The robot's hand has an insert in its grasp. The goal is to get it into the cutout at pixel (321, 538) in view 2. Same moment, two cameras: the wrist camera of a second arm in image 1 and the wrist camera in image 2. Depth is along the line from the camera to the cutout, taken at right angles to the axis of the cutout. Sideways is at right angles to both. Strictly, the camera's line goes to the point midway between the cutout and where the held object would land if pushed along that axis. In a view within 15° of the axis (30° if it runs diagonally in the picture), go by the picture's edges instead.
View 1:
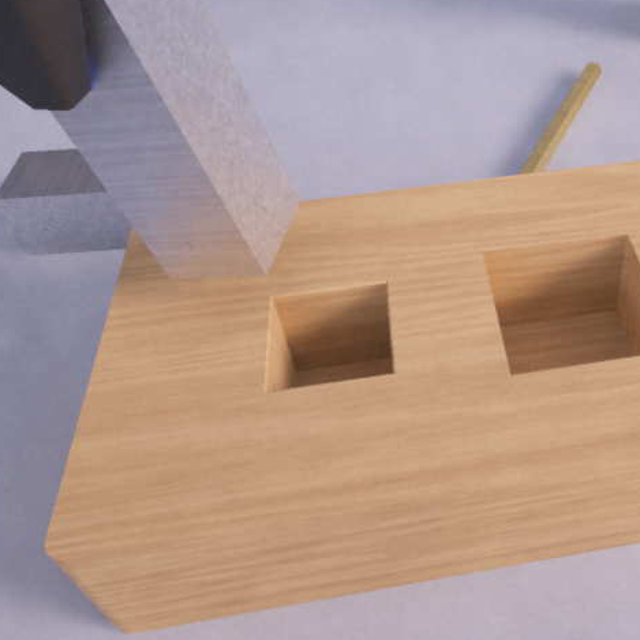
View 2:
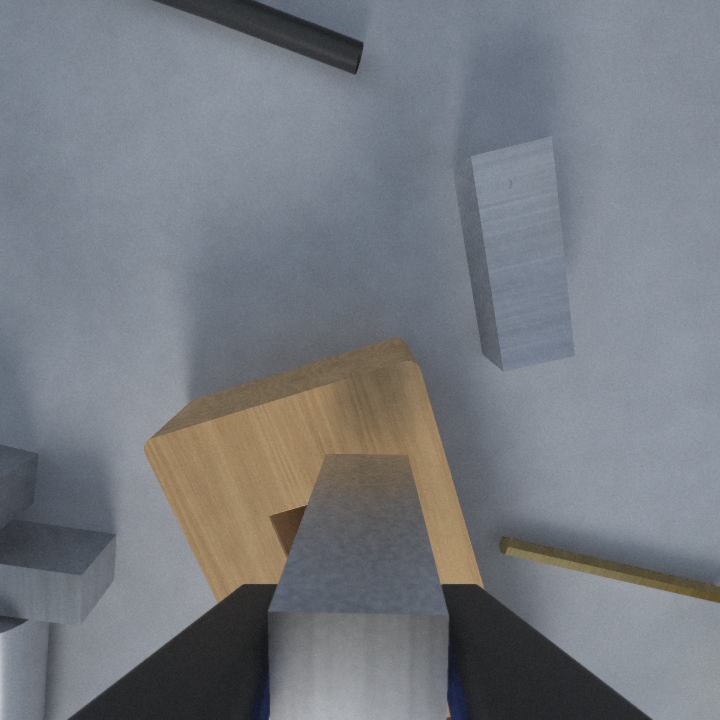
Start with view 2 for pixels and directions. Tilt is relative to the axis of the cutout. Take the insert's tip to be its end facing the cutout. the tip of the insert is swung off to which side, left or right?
right

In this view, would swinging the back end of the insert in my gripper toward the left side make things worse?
Yes

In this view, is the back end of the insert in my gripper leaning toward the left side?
Yes

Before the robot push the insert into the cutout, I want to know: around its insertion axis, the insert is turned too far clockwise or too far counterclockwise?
Too far clockwise

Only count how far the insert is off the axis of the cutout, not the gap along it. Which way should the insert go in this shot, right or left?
It should go left.

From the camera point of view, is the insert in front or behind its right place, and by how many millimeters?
In front, 19.6 mm

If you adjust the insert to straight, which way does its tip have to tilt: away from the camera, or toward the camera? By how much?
Toward the camera, 9.3 degrees

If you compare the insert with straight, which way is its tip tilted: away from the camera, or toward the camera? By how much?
Away from the camera, 9.3 degrees
